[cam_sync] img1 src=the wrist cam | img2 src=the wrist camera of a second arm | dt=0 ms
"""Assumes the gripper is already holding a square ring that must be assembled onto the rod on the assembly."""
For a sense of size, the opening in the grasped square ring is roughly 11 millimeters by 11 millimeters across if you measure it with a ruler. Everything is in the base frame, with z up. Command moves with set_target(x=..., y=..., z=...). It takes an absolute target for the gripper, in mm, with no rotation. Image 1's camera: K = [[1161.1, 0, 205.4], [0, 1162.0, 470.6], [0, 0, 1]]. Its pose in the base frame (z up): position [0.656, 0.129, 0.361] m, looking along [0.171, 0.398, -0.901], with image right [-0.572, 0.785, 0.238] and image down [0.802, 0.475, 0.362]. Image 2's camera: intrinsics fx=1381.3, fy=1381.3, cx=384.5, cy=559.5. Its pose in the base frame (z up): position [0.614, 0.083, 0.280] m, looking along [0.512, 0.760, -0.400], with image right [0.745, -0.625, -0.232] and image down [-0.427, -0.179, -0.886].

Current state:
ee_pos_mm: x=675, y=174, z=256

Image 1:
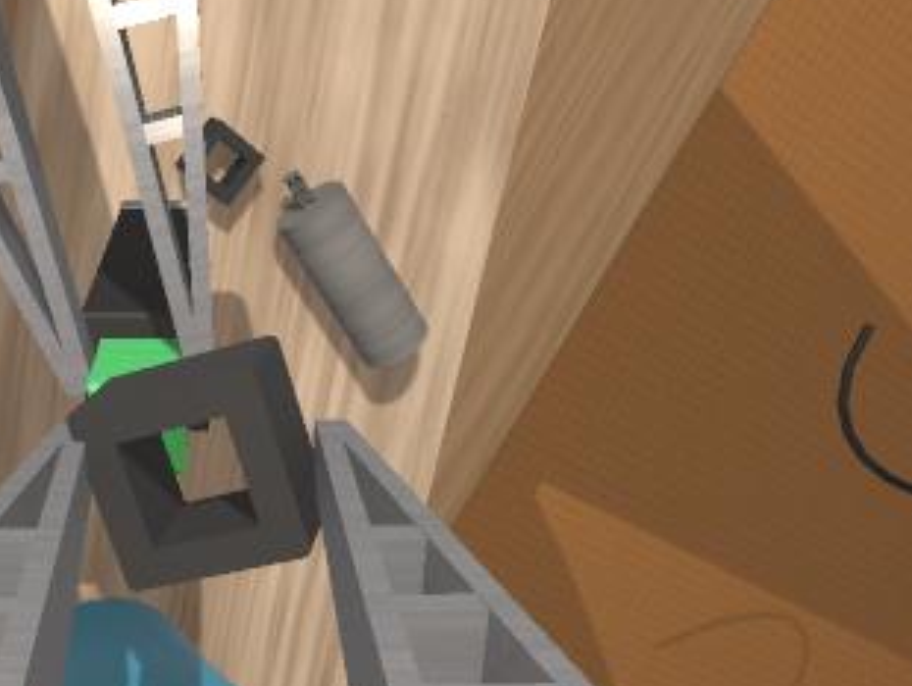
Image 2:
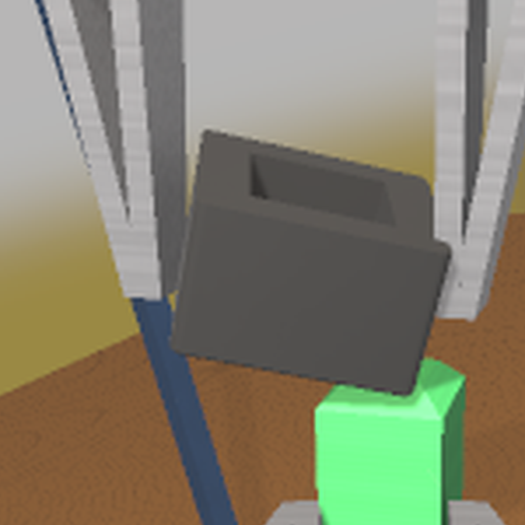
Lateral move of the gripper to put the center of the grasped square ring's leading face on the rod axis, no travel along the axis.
set_target(x=680, y=168, z=254)
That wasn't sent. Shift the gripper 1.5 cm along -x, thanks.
set_target(x=660, y=174, z=256)
